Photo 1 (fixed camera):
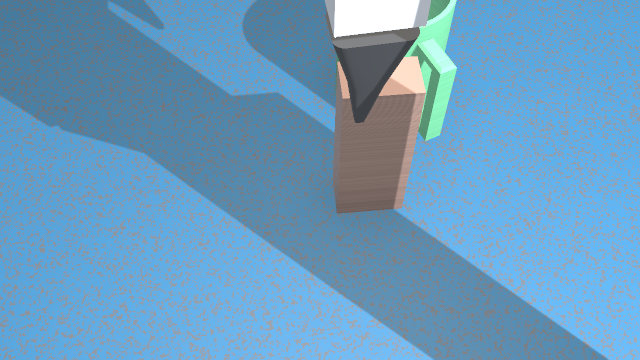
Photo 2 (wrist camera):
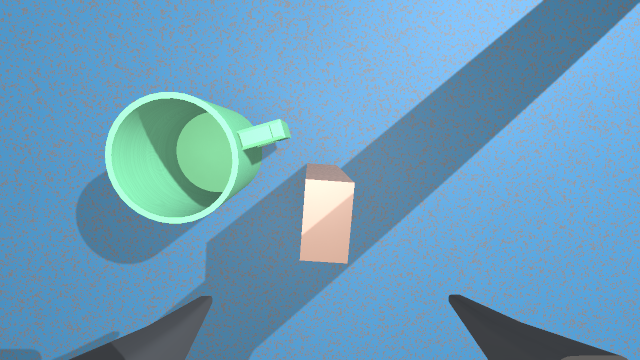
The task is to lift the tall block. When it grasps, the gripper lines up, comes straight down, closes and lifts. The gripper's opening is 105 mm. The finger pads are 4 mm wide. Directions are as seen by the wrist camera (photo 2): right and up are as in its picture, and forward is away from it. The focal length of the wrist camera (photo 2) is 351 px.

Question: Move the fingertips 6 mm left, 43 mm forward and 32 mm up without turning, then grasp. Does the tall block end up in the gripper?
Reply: Yes

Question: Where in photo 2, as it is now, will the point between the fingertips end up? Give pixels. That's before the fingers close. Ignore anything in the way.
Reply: (318, 217)

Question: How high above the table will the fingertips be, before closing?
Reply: 115 mm

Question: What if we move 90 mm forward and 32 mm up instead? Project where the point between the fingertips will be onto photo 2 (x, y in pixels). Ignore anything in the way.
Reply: (327, 210)
